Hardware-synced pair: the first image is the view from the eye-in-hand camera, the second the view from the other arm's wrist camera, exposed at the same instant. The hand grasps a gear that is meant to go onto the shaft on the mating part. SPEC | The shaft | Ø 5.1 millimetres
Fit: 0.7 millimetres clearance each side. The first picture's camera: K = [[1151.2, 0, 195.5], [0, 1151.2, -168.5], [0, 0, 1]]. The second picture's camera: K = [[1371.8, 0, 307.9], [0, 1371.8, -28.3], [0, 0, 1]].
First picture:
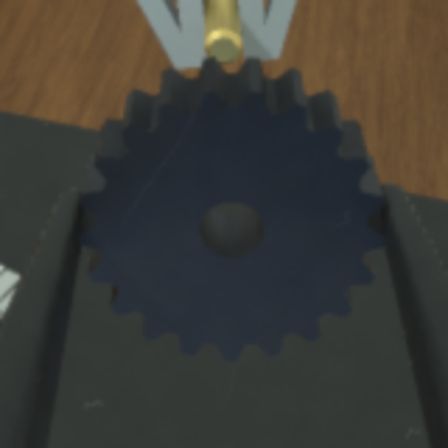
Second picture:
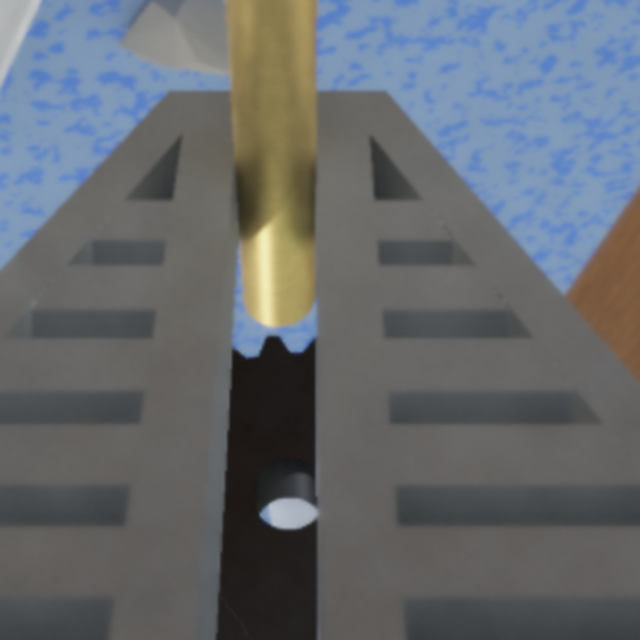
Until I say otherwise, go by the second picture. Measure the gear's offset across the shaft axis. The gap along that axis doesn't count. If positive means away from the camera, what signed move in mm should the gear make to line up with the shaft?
-1.3 mm
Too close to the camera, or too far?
Too far.
